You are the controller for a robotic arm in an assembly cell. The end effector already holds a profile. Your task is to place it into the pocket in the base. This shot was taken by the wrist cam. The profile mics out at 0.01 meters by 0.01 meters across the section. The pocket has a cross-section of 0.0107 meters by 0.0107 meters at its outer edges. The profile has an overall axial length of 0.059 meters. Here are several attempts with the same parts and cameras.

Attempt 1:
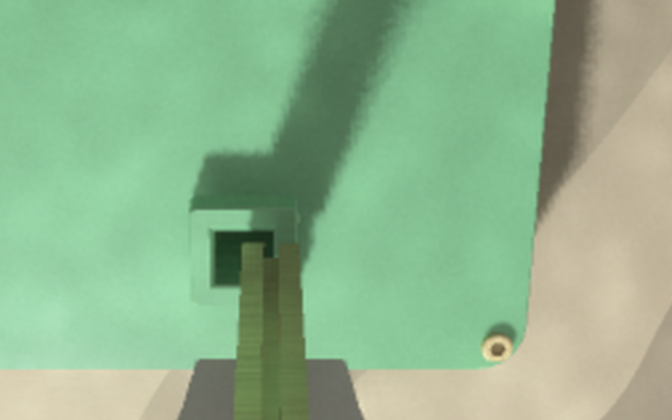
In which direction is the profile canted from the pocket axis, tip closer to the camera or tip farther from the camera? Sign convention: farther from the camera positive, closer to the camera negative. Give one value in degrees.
0

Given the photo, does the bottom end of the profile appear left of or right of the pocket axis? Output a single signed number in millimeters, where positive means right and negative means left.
4.9
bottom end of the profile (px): (270, 268)
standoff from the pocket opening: 2.1 mm

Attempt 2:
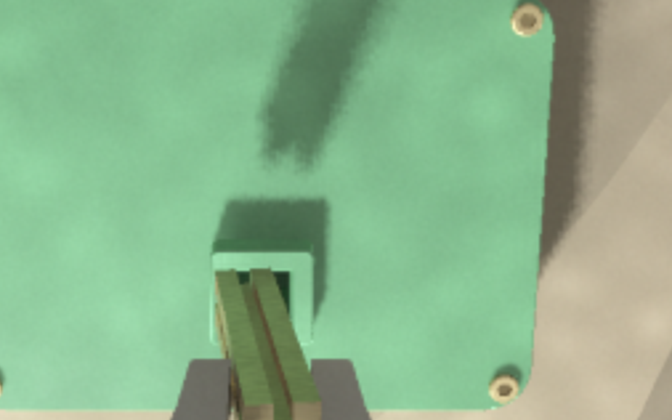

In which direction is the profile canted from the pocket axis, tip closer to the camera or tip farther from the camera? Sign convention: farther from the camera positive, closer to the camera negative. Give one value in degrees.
4

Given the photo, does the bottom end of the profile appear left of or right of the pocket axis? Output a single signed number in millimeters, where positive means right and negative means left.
-3.6
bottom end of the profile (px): (242, 295)
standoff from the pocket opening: 10.6 mm

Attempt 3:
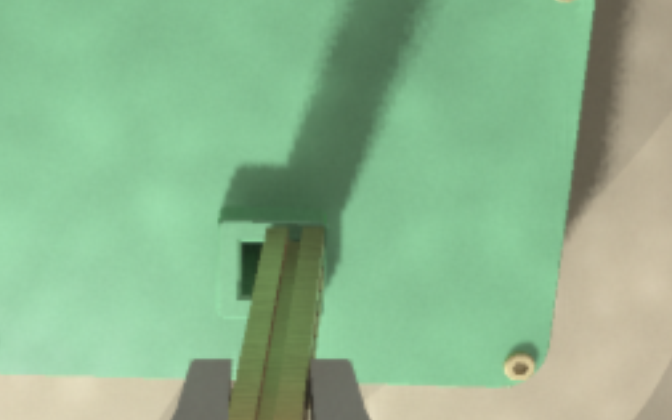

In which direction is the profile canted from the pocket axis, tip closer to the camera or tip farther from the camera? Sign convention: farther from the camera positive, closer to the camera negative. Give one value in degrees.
-5

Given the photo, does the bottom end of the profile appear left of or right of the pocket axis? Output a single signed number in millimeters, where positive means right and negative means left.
4.4
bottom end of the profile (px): (295, 252)
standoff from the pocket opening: 1.3 mm

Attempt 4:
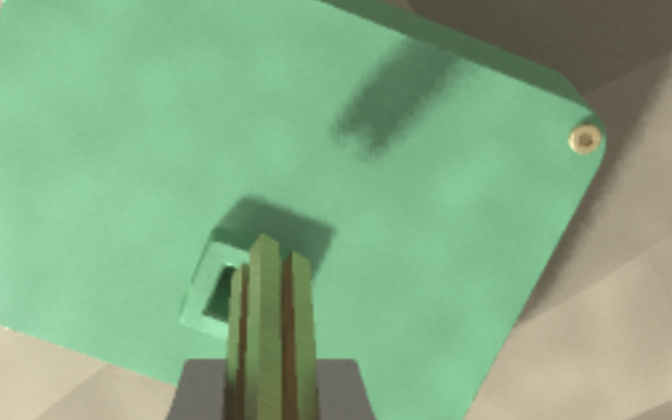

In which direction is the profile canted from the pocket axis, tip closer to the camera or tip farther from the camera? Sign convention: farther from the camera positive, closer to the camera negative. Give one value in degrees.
0

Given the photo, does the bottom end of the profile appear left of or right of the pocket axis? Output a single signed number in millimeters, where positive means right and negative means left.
5.1
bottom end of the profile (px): (270, 268)
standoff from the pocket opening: 11.6 mm

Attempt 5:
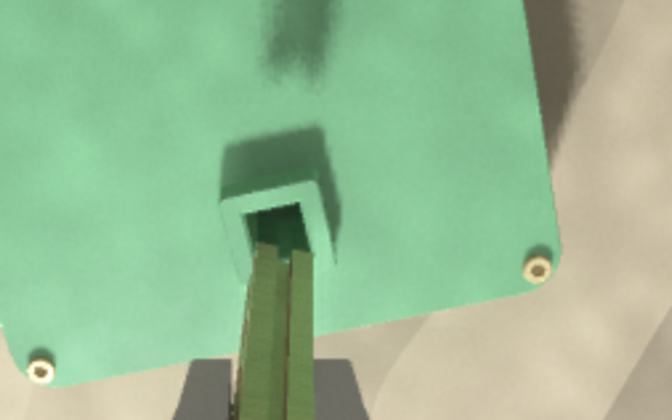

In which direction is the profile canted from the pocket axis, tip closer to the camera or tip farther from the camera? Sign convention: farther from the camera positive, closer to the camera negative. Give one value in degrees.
2

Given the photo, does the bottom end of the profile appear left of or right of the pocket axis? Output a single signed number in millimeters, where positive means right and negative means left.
0.1
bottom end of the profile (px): (279, 273)
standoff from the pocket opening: 16.2 mm

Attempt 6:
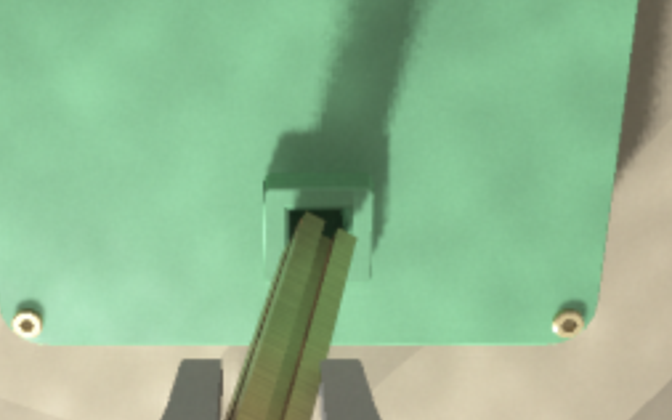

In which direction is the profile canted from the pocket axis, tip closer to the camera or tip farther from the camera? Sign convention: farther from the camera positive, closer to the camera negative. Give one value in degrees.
-4
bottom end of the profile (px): (319, 245)
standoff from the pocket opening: 3.2 mm

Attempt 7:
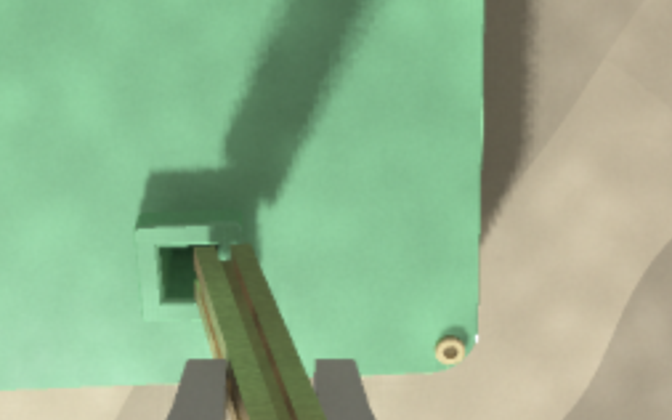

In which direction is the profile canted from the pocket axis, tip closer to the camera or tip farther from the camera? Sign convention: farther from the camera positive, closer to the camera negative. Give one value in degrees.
2

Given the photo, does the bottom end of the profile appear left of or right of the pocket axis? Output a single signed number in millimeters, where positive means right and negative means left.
5.6
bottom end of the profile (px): (222, 271)
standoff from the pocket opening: 3.9 mm

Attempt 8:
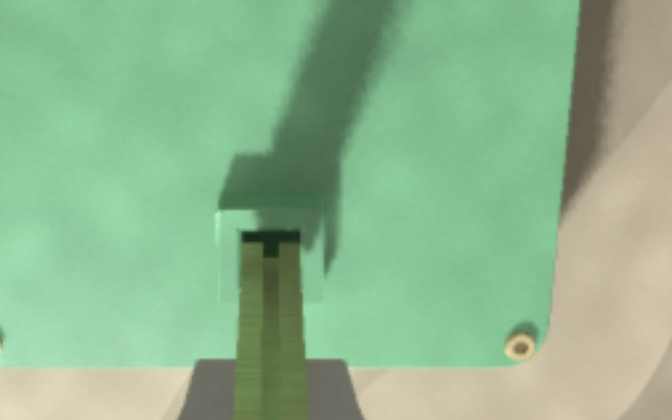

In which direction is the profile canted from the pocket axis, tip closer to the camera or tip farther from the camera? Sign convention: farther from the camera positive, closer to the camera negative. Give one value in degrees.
0

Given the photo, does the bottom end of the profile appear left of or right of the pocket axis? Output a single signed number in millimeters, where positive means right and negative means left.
0.0
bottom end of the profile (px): (270, 268)
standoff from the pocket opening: 4.4 mm
